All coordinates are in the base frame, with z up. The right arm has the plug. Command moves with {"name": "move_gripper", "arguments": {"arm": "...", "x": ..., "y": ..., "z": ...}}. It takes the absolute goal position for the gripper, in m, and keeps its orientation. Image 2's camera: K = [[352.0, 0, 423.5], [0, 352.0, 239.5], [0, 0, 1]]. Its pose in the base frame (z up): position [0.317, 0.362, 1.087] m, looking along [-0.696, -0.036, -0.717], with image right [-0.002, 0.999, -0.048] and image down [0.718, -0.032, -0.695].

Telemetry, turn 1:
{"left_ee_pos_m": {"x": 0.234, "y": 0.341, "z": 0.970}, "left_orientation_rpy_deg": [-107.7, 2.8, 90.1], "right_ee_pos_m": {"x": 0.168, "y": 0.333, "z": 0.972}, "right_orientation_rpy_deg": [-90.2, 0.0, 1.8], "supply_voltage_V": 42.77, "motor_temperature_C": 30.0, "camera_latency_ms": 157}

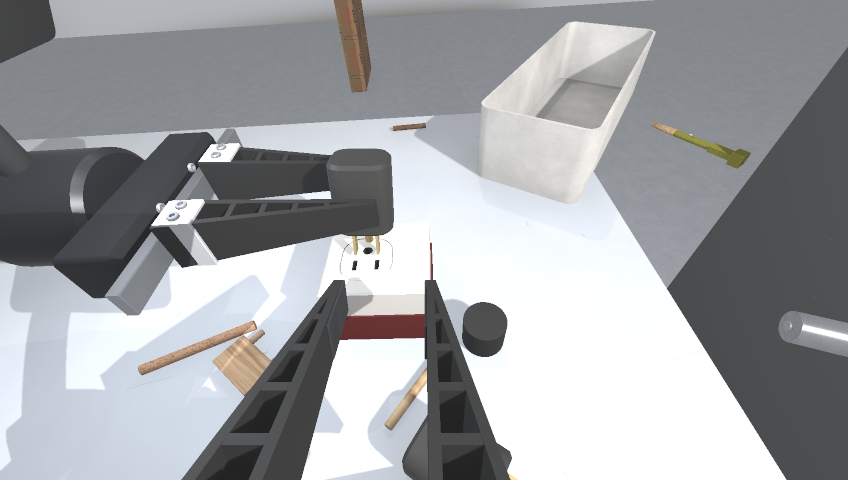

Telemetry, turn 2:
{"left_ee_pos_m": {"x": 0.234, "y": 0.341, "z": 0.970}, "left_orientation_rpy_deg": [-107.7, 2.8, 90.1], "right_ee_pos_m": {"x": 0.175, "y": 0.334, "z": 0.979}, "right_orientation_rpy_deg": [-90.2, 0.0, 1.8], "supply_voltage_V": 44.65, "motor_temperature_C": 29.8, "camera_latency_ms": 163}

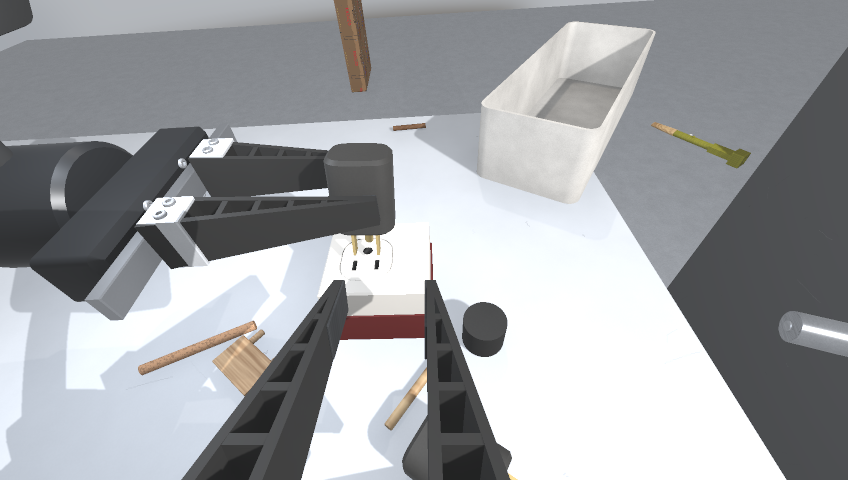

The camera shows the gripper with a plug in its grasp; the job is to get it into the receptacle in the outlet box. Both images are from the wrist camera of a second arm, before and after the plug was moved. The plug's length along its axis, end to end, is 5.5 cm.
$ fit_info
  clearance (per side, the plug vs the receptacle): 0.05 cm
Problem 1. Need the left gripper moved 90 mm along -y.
{"name": "move_gripper", "arguments": {"arm": "left", "x": 0.234, "y": 0.251, "z": 0.970}}
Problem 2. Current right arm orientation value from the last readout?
[-90.2, 0.0, 1.8]
